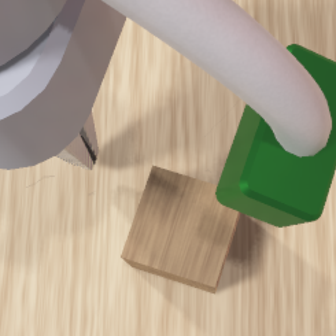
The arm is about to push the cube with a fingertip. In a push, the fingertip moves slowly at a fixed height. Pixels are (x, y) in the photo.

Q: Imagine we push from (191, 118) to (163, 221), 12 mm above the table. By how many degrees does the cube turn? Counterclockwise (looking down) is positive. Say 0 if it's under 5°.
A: 20
